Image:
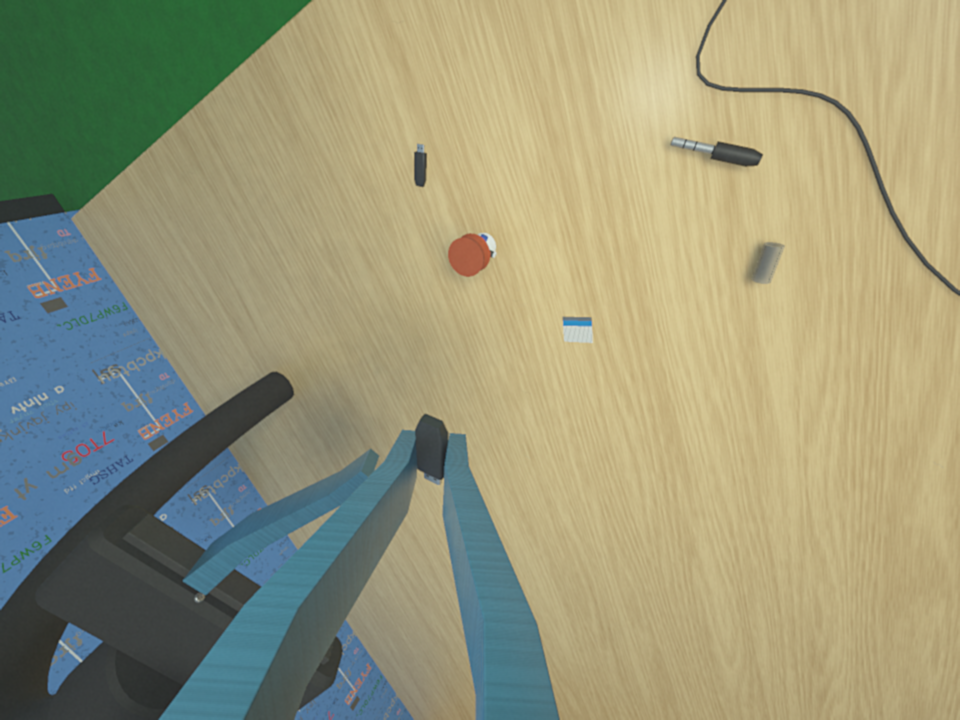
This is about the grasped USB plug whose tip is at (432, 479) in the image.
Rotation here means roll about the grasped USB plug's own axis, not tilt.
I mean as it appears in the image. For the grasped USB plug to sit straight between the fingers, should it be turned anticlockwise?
yes
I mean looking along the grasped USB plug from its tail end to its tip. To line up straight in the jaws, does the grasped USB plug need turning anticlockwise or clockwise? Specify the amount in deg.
24.1 deg anticlockwise
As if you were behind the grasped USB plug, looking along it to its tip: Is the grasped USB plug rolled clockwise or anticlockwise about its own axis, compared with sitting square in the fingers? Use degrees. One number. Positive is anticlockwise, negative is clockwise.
-24.1
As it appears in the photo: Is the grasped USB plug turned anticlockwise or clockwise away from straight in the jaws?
clockwise
